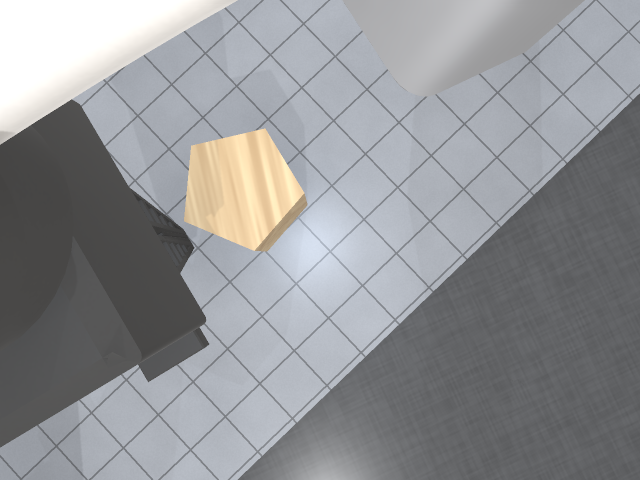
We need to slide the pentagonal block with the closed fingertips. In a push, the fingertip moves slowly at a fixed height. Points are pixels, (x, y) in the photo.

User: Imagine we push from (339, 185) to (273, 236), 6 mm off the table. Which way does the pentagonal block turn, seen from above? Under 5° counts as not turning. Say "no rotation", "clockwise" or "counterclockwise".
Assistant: clockwise
